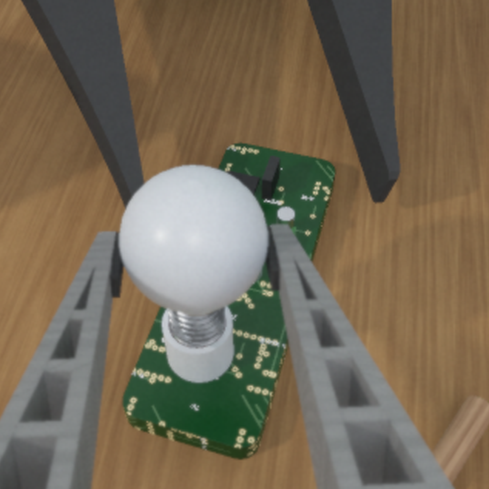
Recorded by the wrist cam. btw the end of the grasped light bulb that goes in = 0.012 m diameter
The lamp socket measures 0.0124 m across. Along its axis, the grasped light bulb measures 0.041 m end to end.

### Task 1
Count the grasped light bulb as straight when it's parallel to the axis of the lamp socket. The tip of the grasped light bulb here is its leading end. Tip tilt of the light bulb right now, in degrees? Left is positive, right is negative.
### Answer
+2.1°
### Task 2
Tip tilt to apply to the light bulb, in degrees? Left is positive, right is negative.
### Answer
-2.1°
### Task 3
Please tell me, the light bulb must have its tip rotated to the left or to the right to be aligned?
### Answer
To the right.
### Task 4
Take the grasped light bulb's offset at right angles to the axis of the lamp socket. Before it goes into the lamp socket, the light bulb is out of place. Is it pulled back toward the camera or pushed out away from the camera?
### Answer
Pulled back
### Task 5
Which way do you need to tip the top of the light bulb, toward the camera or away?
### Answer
toward
